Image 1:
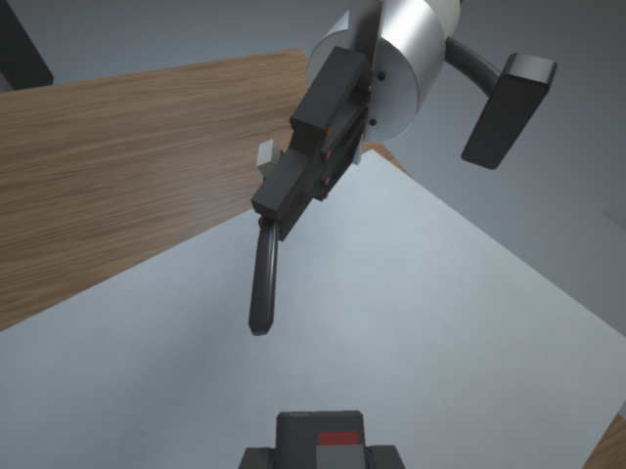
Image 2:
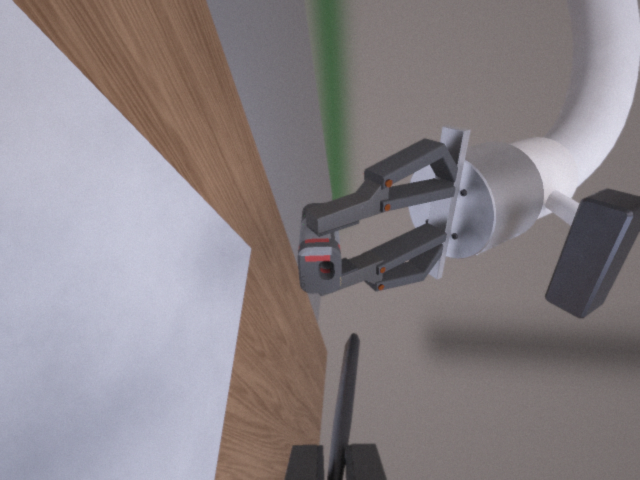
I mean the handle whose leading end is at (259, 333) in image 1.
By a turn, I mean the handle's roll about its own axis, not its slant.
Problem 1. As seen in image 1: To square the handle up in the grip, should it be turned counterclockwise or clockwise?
clockwise
